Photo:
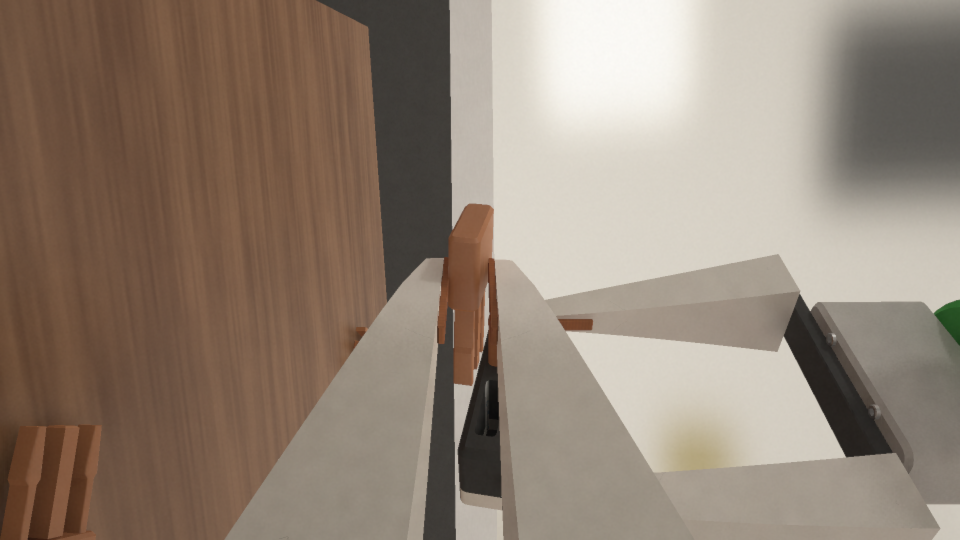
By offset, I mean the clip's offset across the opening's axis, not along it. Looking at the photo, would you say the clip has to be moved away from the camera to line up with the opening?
Yes
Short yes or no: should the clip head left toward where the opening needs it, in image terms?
No
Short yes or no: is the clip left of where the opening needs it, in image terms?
Yes
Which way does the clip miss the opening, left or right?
left
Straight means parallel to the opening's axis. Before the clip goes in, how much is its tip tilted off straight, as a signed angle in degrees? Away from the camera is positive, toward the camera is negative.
-11°
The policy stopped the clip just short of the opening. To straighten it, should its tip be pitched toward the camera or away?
Its tip should be pitched away from the camera.
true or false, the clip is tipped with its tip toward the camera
true
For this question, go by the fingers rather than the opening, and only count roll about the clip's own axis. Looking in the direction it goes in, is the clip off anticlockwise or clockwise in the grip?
clockwise
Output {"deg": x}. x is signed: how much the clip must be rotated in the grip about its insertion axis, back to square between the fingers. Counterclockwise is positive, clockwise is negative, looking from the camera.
{"deg": 10}
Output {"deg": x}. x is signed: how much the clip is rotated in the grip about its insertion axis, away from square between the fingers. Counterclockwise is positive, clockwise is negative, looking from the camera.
{"deg": -10}
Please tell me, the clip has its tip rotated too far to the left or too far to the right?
Too far to the left.
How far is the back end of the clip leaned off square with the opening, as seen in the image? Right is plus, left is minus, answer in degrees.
2°
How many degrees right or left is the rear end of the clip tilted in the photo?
2° right.
